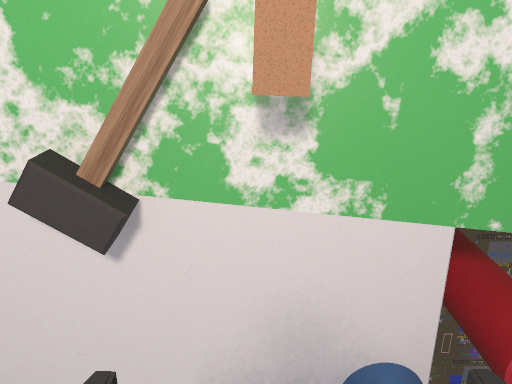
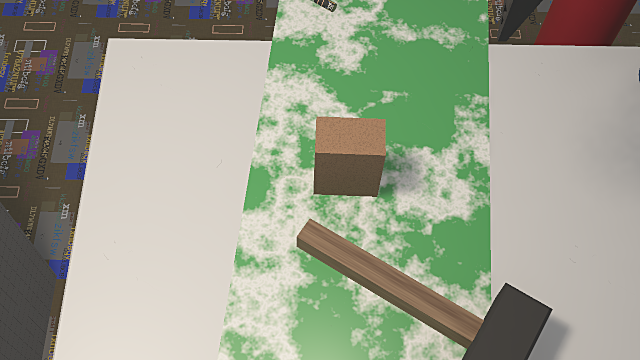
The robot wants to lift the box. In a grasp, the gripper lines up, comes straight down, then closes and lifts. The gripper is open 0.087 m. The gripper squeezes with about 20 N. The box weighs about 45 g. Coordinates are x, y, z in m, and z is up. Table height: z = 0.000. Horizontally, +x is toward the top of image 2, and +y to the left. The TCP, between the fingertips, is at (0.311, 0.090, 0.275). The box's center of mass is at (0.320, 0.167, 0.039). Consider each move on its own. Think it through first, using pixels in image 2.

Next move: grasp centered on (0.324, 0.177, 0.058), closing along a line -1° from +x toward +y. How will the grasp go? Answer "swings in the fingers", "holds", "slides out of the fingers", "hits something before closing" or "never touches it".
Open fingertips: (338, 185) and (338, 103)
Their height above the table: 0.058 m
Way in: clear.
The fingers overlap it by 0.019 m from their tips.
Width at the pads: 0.037 m
Once gripped, the pads press on it head-on.
Weight: about 45 g
Center of mass: (347, 158), 0.010 m horizontally from the middle of where it's gripped
The pads can hold that.
Answer: holds

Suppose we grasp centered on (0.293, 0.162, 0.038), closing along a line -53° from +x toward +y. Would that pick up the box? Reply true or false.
Open fingertips: (316, 209) and (391, 159)
Their height above the table: 0.038 m
Way in: clear.
The fingers overlap it by 0.039 m from their tips.
They meet a corner or a slope.
That's too steep for friction to hold.
Answer: false

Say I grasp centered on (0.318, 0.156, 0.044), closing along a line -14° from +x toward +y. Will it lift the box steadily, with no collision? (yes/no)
Open fingertips: (349, 197) and (370, 118)
Their height above the table: 0.044 m
Way in: clear.
The fingers overlap it by 0.033 m from their tips.
Width at the pads: 0.039 m
Once gripped, the pads press on it about 10° from head-on.
Weight: about 45 g
Center of mass: (347, 158), 0.011 m horizontally from the middle of where it's gripped
The pads can hold that.
Answer: yes
